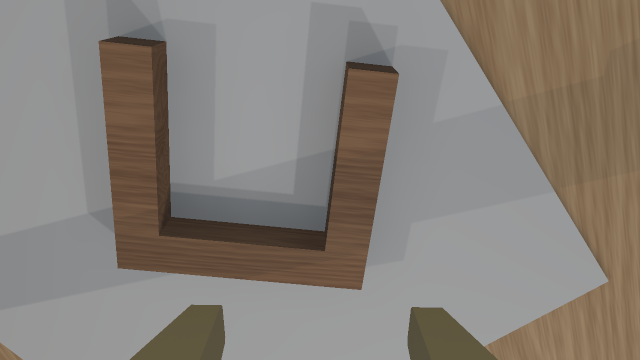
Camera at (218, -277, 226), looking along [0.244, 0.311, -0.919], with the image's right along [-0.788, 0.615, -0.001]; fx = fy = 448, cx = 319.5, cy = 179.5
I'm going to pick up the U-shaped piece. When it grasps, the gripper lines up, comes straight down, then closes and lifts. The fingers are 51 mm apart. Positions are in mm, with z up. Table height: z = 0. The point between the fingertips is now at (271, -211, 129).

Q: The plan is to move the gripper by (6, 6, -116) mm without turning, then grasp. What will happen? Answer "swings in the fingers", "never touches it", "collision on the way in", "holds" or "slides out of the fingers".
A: collision on the way in
